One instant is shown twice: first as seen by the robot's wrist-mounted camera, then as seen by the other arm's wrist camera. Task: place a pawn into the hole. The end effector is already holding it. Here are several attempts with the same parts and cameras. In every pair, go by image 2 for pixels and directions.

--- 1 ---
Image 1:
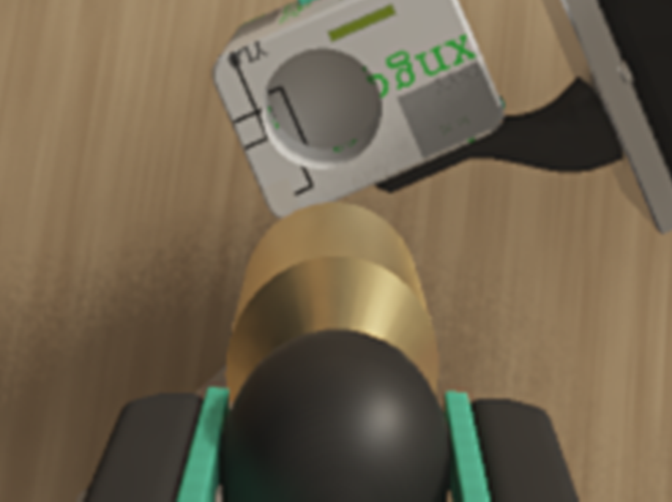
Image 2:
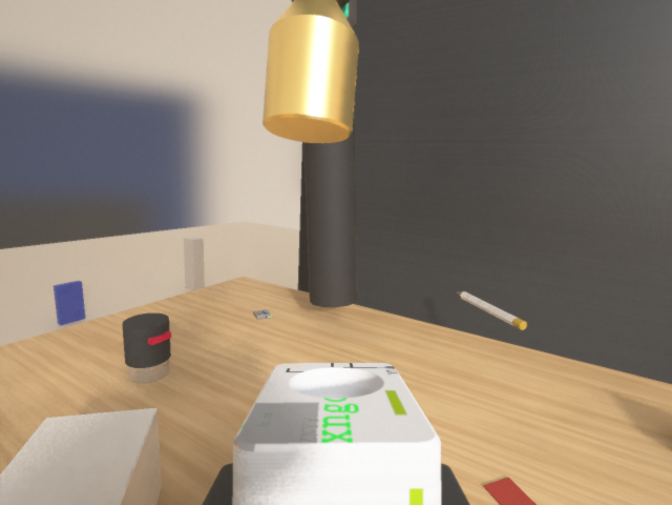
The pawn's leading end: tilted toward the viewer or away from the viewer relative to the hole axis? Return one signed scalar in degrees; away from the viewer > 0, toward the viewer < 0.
+4
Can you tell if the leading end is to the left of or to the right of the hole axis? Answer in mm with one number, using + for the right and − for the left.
-6
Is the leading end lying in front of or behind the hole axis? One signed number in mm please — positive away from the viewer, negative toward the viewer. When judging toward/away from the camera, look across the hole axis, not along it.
0
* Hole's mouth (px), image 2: (336, 381)
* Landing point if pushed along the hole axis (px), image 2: (306, 381)

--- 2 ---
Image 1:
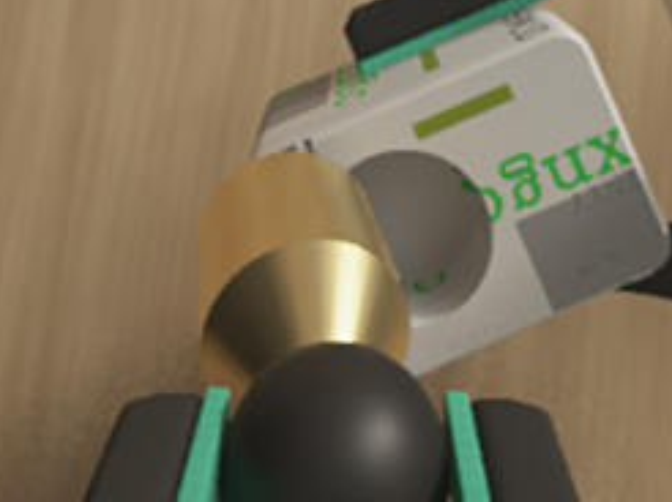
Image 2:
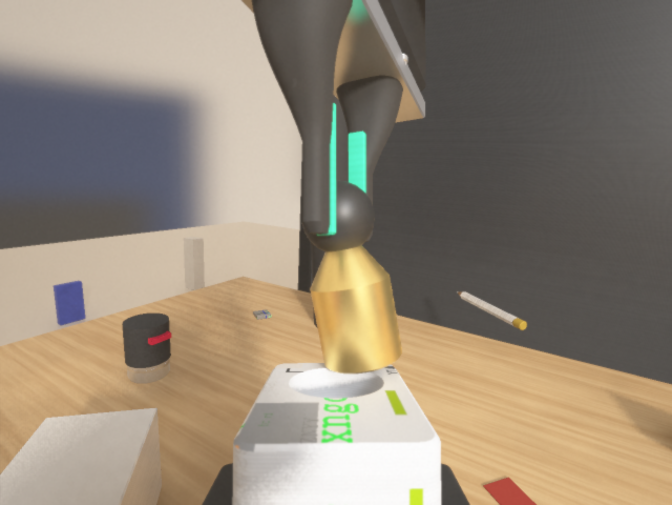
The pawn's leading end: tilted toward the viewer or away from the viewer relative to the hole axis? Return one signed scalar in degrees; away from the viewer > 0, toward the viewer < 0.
+7
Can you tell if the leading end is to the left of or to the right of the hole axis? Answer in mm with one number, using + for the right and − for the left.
+6
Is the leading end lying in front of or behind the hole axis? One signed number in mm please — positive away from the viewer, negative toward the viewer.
+12
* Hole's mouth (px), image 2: (336, 381)
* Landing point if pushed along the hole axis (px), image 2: (363, 366)

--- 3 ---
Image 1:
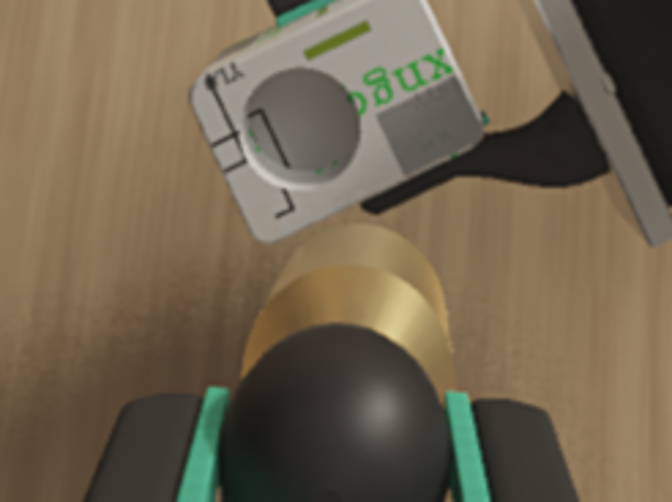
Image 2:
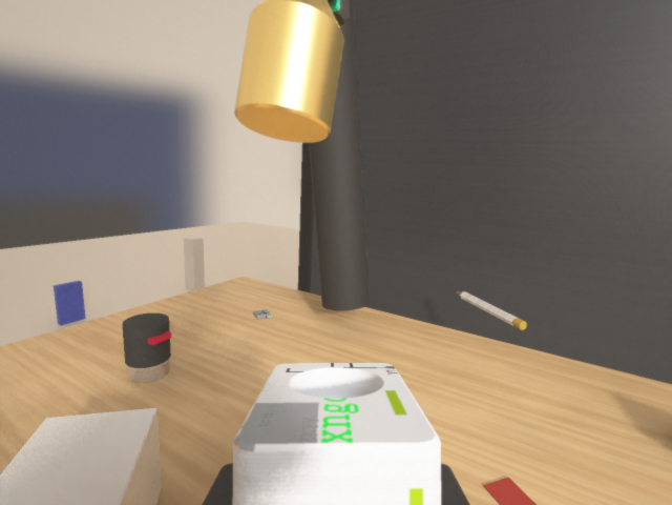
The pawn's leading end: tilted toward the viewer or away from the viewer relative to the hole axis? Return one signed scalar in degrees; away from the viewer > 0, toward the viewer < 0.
+2
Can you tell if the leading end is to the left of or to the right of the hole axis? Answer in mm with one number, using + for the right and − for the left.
-11
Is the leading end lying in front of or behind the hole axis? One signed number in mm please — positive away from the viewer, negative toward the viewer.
-5
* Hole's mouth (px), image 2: (336, 381)
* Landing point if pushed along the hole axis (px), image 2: (281, 390)

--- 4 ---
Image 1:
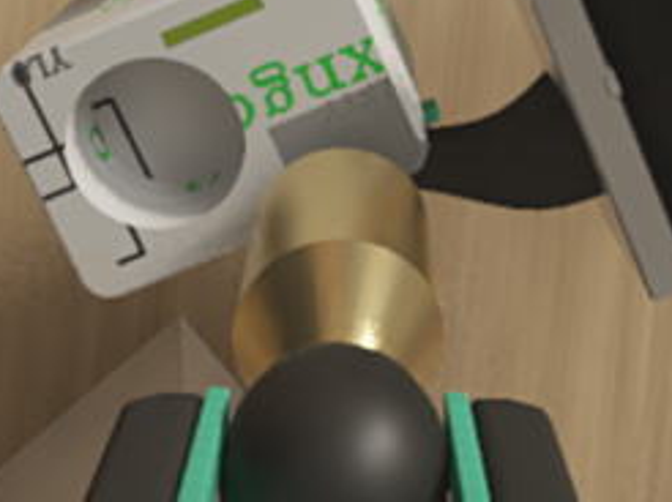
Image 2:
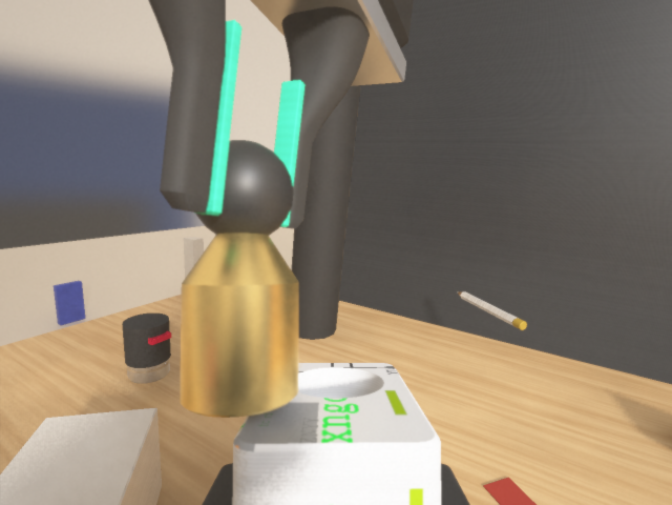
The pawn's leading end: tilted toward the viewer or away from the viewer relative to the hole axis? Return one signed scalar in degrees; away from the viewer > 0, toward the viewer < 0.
0
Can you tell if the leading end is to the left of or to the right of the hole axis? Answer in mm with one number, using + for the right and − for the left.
-18
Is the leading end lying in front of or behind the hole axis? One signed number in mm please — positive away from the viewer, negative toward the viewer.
-14
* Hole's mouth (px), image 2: (336, 381)
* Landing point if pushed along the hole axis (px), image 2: (241, 410)

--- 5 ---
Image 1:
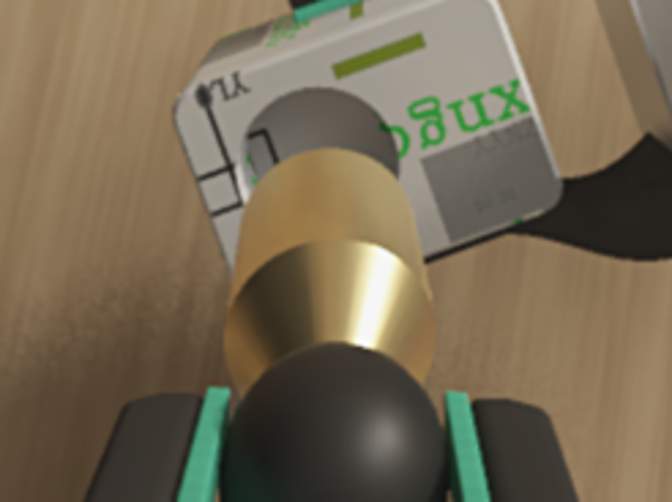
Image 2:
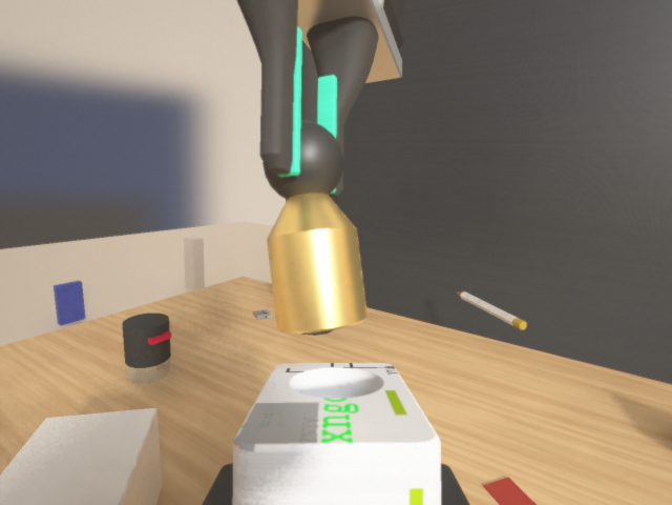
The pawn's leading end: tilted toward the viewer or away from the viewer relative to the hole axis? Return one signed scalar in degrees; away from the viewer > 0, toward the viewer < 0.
0
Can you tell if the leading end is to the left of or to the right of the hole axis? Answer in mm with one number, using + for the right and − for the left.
-3
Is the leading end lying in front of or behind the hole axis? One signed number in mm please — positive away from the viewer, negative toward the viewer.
0
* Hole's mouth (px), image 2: (336, 381)
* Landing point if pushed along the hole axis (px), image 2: (322, 381)

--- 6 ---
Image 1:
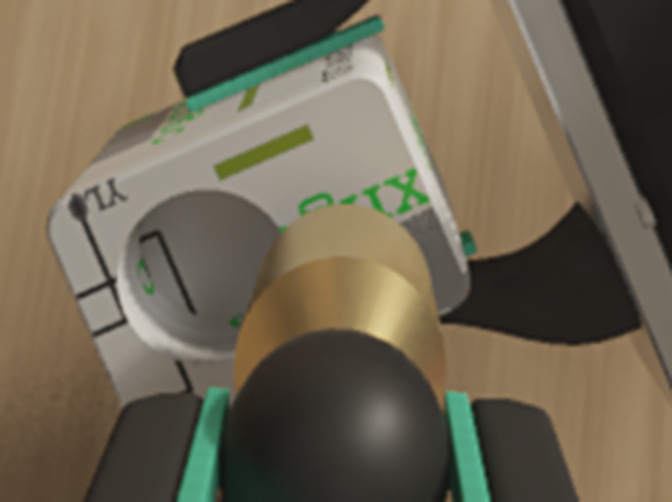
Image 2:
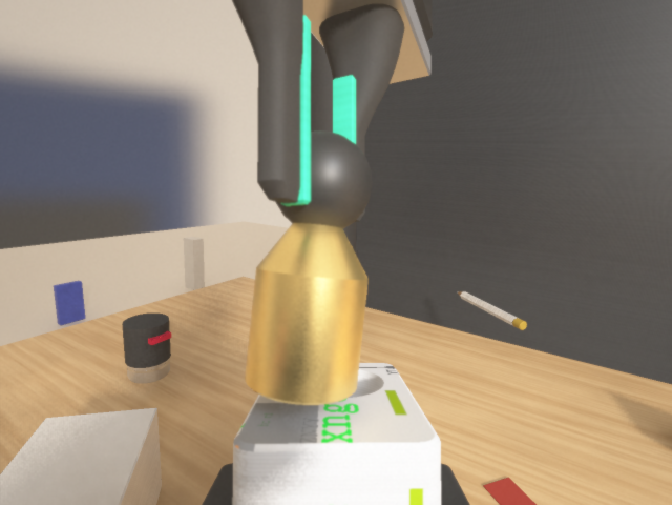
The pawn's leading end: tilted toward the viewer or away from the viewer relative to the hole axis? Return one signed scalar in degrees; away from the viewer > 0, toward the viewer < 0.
+2
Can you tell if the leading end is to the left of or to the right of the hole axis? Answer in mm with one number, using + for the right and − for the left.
-7
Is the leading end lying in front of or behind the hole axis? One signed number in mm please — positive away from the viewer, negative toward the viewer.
-14
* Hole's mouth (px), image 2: (336, 381)
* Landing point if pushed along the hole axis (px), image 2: (301, 408)
